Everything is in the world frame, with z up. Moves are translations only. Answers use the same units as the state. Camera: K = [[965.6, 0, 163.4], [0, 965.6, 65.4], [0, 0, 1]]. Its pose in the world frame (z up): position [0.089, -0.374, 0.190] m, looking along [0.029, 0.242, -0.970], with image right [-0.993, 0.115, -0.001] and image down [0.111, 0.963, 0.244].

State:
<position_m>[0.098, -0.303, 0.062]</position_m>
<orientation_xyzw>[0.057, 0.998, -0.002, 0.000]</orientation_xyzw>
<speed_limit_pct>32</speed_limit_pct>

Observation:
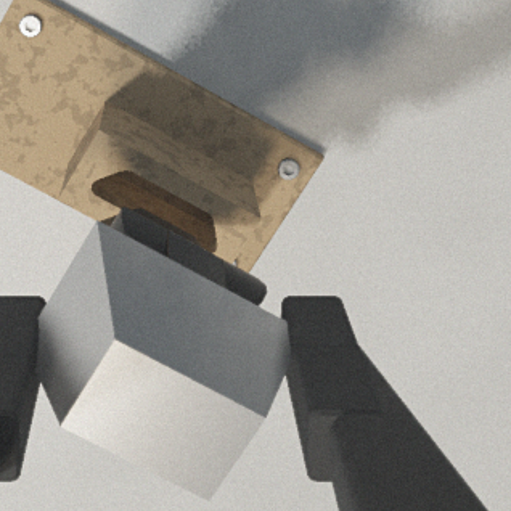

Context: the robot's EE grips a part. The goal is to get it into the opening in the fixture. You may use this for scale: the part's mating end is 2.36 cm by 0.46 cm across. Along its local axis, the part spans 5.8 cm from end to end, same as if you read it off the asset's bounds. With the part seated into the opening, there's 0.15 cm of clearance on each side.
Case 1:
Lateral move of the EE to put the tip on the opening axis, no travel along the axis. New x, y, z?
[0.099, -0.304, 0.062]
